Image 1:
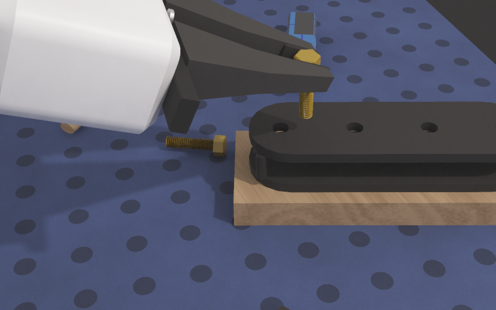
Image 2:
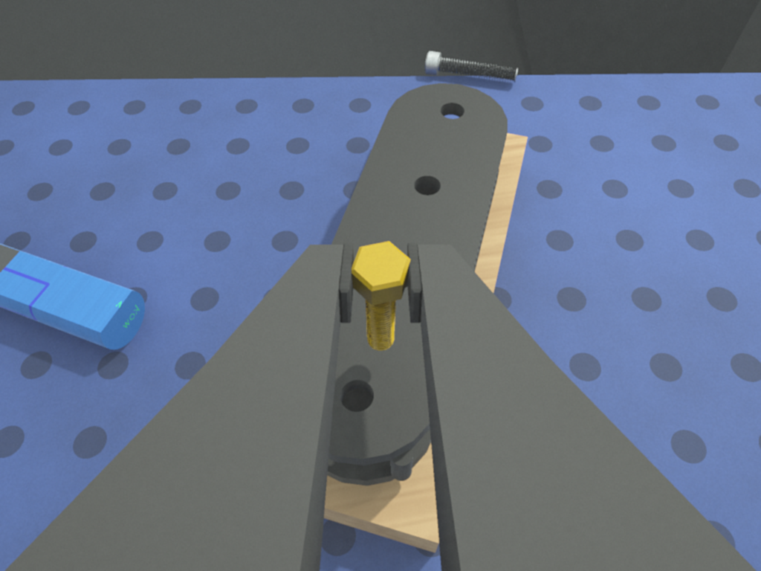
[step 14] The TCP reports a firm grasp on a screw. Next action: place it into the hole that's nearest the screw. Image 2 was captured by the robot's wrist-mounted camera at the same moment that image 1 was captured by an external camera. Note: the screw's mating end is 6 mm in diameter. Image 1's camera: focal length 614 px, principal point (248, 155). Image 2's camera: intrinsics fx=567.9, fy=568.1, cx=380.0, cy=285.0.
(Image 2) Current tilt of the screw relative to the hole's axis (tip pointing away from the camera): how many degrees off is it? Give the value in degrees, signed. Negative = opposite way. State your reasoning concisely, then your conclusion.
If it were straight, the screw would be seen about 28° from end-on
It's seen about 25° from end-on
Its top leans 28 - 25 = 3° toward the camera, so its tip points away from the camera
Answer: 3
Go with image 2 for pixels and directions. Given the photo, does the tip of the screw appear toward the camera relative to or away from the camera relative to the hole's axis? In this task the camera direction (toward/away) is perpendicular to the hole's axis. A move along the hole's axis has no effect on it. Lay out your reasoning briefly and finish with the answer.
Image 2: tip at (380, 339), hole at (357, 395)
Image 1: tip at (305, 115), hole at (280, 127)
Let g be the gap along the axis, d the offset away from image 2's camera, and s the offset to the right in image 2
s ≈ 6.3 mm
In image 2 it looks 11.2 mm out along the axis: 0.39 g + 0.92 d - 0.06 s = 11.2
In image 1 it looks 5.8 mm out along the axis: 0.79 g + 0.26 d - 0.56 s = 5.8
Solving: g = 8.9 mm, d = 8.8 mm
Answer: Away
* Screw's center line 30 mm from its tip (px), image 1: (307, 55)
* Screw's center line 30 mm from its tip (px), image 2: (380, 264)
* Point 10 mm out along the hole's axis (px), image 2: (354, 377)
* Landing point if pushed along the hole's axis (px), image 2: (381, 357)
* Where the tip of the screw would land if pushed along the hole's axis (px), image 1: (304, 131)
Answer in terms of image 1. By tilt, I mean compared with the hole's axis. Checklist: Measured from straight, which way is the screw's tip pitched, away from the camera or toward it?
The tip is pitched 2° away from the camera.
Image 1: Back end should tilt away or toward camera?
away
